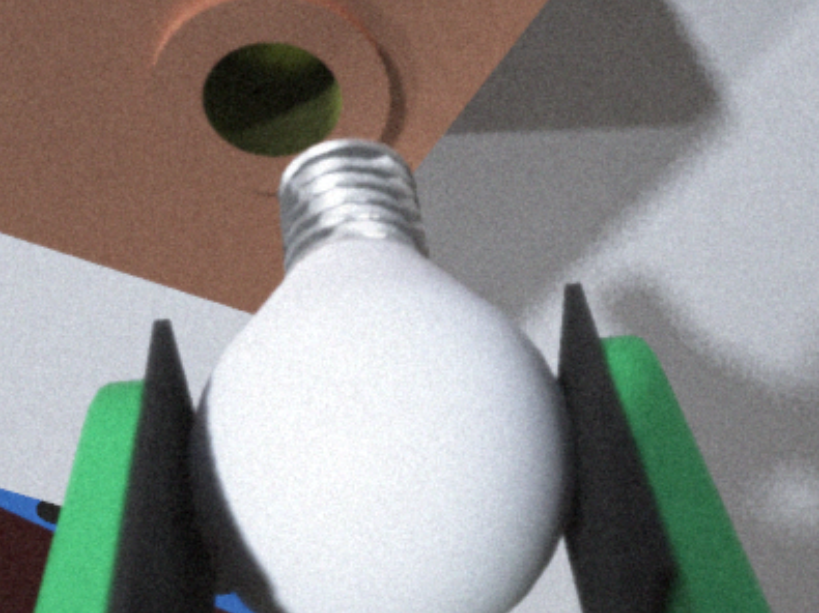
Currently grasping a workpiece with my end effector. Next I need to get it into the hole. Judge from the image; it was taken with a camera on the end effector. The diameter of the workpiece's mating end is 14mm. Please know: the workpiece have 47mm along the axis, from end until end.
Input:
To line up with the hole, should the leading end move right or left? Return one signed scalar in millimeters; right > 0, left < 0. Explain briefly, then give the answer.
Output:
Leading end at (347, 186), hole at (272, 102)
Gap along the axis ≈ 14.4 mm
Pushed straight in, it lands at (340, 101)
Its miss has a component of 67.7 px right
Scale that way ≈ 9.15 px/mm
Offset = 67.7 / 9.15 = 7.4 mm
=> -7.4
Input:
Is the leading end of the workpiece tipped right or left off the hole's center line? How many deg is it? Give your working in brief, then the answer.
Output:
Leading end at (347, 186)
30 mm back along its center line: (380, 439)
If it were straight, that would be at (366, 431)
The difference has a component of 14.9 px right
At about 12.33 px/mm, that's 14.9 / 12.33 = 1.2 mm
Its tail end leans asin(1.2 / 30) = 2° that way, so its leading end points left
=> 2 deg left
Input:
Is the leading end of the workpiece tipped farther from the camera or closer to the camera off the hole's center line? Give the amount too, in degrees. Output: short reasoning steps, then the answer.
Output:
If it were straight, the workpiece would be seen about 41° from end-on
It's seen about 44° from end-on
Its tail end leans 44 - 41 = 3° farther from the camera, so its leading end points closer to the camera
=> 3 deg closer
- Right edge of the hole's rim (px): (342, 101)
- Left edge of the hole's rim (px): (202, 103)
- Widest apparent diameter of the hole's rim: 140 px
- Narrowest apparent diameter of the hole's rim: 114 px
